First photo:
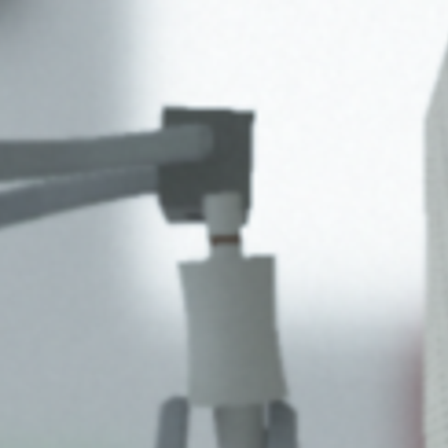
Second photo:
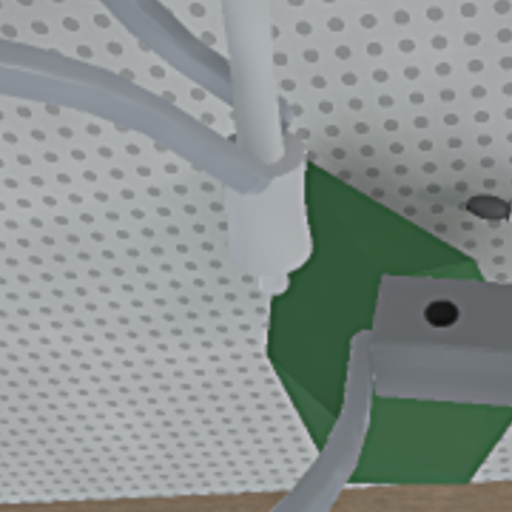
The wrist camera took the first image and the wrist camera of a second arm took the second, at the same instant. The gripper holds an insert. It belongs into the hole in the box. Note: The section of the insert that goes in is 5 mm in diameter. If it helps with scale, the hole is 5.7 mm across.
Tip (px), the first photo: [221, 195]
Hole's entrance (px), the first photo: [202, 216]
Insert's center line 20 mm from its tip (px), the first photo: [233, 341]
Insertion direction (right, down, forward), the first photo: [0.04, -0.99, 0.12]
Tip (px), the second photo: [273, 285]
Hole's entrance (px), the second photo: [441, 313]
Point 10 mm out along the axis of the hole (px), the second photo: [440, 274]
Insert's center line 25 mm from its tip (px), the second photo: [262, 168]
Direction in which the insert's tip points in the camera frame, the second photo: [-0.04, 0.78, 0.62]
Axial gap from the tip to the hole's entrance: 0.5 mm
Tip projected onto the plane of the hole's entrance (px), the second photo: [274, 287]
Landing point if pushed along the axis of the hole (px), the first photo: [221, 191]
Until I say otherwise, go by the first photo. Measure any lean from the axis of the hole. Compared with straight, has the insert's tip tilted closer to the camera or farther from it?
Closer to the camera.
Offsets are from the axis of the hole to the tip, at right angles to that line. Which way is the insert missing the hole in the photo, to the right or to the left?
It's missing it to the right.
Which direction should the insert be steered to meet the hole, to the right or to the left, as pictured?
It should be steered to the left.
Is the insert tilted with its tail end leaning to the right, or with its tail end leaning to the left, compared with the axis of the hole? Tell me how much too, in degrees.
7° right
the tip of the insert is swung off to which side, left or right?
left
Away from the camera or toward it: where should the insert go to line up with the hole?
Away from it
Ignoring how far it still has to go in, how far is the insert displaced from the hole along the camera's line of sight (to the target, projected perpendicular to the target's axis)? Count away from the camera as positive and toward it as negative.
-29.6 mm
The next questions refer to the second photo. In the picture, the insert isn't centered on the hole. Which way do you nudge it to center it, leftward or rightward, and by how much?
Rightward, 27.7 mm
